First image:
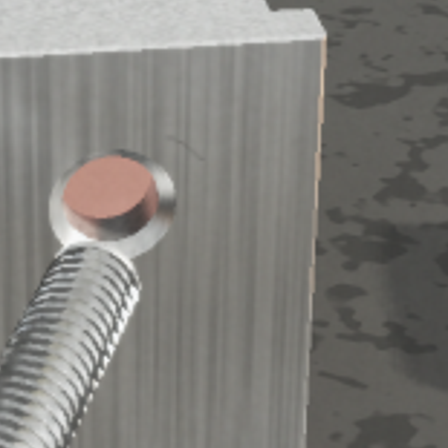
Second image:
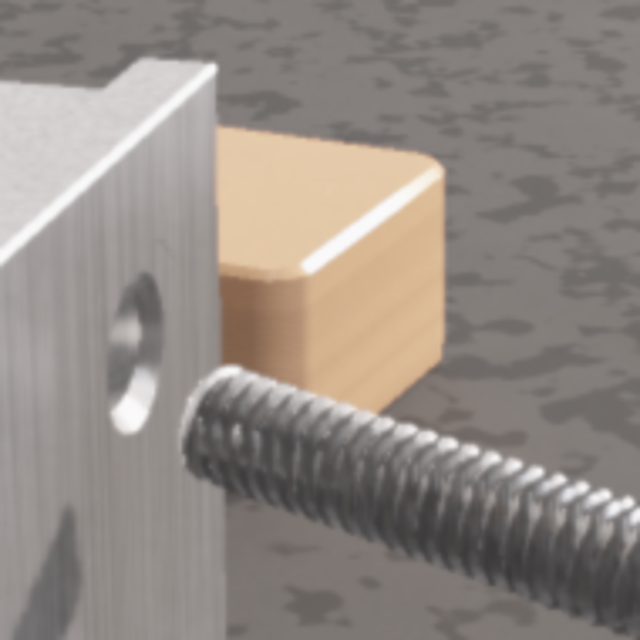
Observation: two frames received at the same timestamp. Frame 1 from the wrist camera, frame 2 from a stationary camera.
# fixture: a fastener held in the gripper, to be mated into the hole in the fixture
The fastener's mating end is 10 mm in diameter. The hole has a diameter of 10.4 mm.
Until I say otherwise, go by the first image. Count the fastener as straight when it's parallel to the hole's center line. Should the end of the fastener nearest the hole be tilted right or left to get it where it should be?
left

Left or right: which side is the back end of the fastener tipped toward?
Left

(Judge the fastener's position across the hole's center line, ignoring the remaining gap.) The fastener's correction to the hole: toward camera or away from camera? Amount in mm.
Toward camera, 4 mm.

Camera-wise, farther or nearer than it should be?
Farther
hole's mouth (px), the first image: (112, 206)
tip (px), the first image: (95, 278)
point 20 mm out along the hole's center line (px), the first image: (138, 301)
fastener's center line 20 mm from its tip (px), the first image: (42, 382)
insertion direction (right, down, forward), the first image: [-0.04, -0.46, 0.89]
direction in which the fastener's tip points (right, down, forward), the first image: [0.33, -0.47, 0.82]
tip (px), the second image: (215, 422)
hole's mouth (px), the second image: (136, 352)
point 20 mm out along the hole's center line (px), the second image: (369, 379)
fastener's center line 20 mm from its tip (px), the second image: (412, 491)
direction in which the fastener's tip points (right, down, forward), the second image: [-0.68, -0.23, 0.70]
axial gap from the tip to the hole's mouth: 0.8 cm
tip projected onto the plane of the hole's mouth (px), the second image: (126, 411)
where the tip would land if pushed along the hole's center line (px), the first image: (86, 242)
